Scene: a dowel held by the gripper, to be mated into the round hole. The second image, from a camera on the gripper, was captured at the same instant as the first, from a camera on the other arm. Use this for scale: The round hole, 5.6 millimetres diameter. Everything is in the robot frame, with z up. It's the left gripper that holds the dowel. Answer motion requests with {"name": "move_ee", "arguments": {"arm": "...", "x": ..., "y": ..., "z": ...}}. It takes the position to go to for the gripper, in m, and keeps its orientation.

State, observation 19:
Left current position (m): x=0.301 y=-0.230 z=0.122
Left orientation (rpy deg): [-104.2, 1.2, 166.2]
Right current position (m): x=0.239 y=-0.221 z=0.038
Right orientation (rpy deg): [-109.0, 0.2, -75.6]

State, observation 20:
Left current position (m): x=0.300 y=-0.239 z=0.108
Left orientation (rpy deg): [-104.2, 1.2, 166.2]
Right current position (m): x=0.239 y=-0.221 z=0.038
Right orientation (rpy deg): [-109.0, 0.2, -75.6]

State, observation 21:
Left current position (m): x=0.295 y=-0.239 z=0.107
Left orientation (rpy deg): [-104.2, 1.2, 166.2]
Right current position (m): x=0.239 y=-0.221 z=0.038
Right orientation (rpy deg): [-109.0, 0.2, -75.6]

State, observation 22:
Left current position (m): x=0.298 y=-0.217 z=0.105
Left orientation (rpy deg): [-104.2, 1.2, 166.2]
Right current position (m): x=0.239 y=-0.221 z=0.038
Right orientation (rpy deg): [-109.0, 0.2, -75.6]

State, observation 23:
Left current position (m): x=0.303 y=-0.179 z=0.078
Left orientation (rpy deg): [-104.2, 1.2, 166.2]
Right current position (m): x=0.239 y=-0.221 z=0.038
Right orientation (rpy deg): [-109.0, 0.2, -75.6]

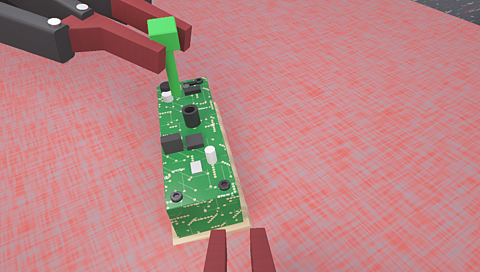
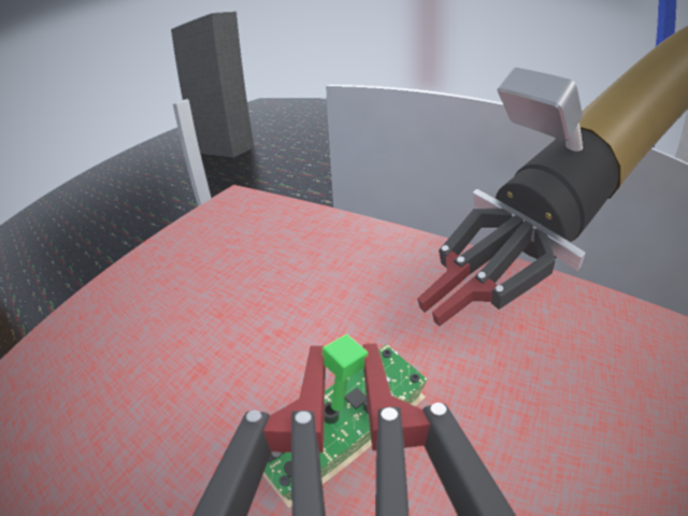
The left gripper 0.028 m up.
{"name": "move_ee", "arguments": {"arm": "left", "x": 0.303, "y": -0.179, "z": 0.106}}
